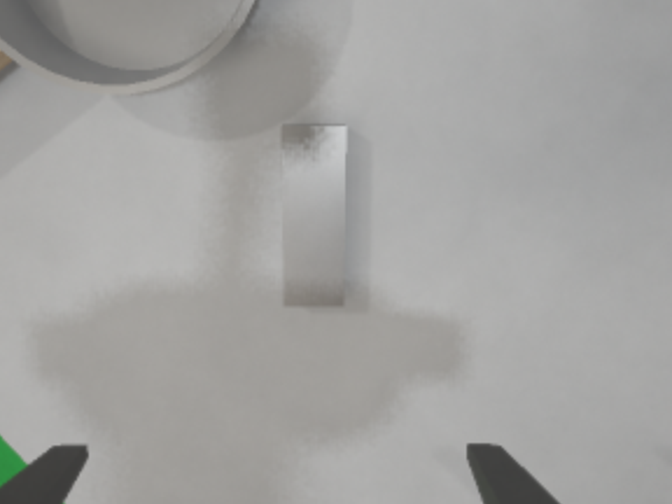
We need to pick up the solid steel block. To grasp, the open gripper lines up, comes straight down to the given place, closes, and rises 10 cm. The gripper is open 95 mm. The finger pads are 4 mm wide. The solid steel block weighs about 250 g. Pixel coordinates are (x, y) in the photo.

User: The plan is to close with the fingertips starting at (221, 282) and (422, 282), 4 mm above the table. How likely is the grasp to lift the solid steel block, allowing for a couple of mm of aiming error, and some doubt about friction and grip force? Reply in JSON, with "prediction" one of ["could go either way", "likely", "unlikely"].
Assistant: {"prediction": "likely"}
